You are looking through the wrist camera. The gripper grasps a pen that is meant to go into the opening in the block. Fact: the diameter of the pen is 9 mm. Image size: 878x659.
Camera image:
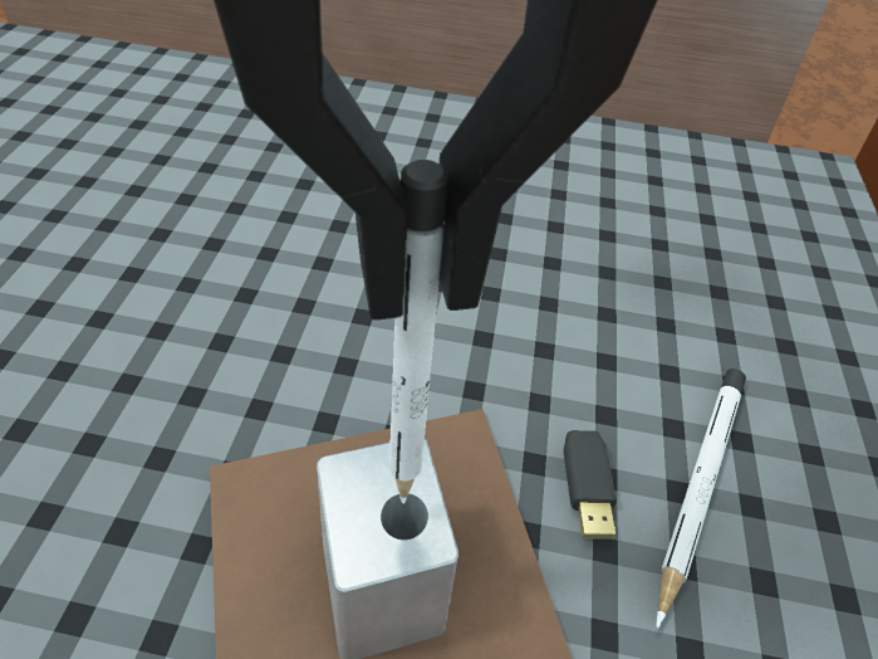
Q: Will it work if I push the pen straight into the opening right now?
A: Yes. It's lined up and straight, so slide it straight in.

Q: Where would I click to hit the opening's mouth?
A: (404, 516)

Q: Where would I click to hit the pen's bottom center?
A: (403, 502)

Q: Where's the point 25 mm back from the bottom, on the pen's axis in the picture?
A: (406, 456)

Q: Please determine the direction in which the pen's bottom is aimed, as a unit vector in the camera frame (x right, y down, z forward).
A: [-0.08, 0.77, 0.63]

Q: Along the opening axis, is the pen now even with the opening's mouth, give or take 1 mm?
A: No

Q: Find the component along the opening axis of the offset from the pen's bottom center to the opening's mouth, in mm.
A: 9.0

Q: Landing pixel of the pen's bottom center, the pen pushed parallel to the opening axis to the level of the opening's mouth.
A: (402, 516)

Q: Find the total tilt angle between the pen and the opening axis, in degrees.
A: 0
